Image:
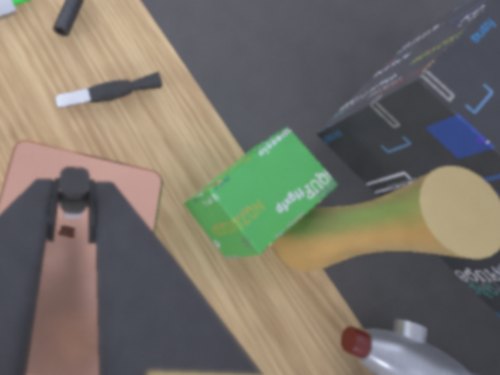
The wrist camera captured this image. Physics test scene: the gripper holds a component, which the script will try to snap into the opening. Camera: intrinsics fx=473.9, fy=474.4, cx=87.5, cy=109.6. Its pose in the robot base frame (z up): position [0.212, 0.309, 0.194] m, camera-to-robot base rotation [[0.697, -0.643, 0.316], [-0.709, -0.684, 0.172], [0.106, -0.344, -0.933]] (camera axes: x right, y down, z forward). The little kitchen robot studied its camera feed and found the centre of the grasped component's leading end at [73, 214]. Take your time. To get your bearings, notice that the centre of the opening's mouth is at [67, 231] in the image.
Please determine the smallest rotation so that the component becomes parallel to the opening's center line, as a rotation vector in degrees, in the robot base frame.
[4, 2, 0]
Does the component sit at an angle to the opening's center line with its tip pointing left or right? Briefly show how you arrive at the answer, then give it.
Tip at [73, 214]
30 mm back along its center line: [73, 195]
If it were straight, that would be at [81, 198]
The difference has a component of 7.6 px left
At about 3.65 px/mm, that's 7.6 / 3.65 = 2.1 mm
Its top leans asin(2.1 / 30) = 4° that way, so its tip points right
Final answer: right
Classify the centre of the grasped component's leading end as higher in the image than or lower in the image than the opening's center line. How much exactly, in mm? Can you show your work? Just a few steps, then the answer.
Tip at [73, 214], opening at [67, 231]
Gap along the axis ≈ 19.0 mm
Pushed straight in, it lands at [69, 221]
Its miss has a component of 9.9 px up in the image
Scale that way ≈ 2.78 px/mm
Offset = 9.9 / 2.78 = 3.6 mm
Final answer: 3.6 mm higher
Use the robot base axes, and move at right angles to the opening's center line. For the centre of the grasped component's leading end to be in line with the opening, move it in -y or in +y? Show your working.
Move right ≈ -0.5 mm, along [0.70, -0.71, 0.00]
Move down in the image ≈ 3.6 mm, along [-0.71, -0.70, 0.00]
y: -0.5 × -0.71 + 3.6 × -0.7 = -2.2 mm
Final answer: -y
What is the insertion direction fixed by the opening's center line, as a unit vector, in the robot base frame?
[0.00, 0.00, -1.00]
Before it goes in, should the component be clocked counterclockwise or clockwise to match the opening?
clockwise
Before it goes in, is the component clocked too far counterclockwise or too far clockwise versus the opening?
counterclockwise
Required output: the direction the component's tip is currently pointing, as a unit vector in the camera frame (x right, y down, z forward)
[-0.04, 0.37, 0.93]
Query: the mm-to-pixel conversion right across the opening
2.7
